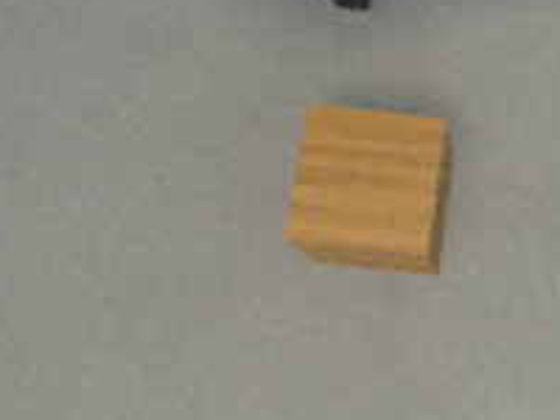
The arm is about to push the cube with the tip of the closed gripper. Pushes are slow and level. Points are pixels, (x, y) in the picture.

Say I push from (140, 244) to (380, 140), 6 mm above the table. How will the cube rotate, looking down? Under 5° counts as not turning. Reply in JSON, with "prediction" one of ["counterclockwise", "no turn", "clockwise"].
{"prediction": "clockwise"}
